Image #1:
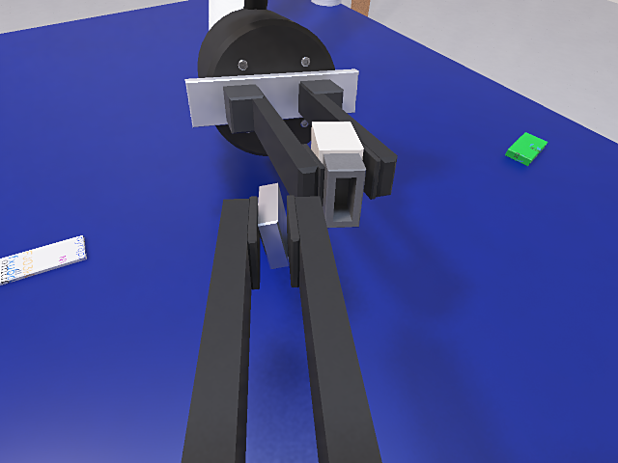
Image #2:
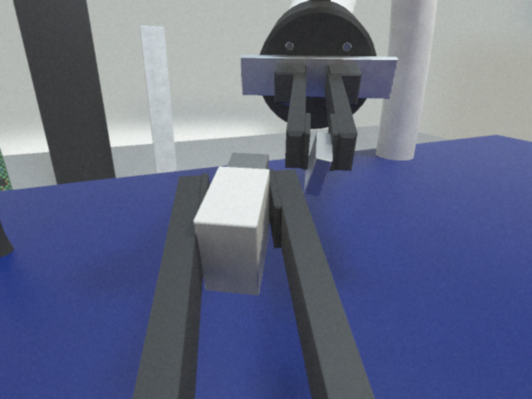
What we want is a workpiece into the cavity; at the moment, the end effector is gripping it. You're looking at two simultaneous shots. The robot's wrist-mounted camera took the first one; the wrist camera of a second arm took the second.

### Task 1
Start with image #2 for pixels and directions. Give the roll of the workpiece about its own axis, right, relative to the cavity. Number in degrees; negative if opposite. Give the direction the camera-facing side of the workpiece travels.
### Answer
11.3
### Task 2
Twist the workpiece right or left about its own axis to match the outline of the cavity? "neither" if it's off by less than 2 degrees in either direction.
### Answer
left
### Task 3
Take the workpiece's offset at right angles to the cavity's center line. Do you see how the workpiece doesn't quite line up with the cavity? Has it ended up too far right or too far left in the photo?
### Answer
It's ended up too far right.
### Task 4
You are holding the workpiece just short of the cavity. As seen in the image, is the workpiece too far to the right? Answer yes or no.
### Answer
Yes
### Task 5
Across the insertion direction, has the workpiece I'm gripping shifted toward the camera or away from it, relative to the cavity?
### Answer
It has shifted toward the camera.
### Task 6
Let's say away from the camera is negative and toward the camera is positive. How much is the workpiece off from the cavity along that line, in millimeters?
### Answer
+2.8 mm
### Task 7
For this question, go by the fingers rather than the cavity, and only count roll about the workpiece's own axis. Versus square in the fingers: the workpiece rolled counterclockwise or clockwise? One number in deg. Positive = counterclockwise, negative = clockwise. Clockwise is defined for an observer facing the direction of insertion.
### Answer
11.3
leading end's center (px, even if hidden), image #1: (274, 205)
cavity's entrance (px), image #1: (344, 200)
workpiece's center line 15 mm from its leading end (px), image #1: (274, 234)
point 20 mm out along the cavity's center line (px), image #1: (356, 237)
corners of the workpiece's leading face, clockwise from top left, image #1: (261, 186), (276, 183), (287, 223), (272, 226)
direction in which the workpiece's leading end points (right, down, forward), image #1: [-0.06, -0.57, 0.82]
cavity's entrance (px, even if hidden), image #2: (251, 181)
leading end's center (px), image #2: (317, 178)
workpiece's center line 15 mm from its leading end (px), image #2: (318, 156)
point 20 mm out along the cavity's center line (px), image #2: (259, 153)
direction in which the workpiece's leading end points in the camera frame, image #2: [-0.15, 0.58, -0.80]
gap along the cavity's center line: 3.2 mm
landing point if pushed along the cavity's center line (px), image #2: (317, 183)
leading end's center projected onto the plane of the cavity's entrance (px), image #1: (274, 200)
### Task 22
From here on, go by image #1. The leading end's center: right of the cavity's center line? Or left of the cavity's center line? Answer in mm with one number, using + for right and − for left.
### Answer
-22.2
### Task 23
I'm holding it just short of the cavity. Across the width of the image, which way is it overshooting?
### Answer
To the left.
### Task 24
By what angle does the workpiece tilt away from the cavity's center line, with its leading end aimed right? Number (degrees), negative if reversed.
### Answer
1.1
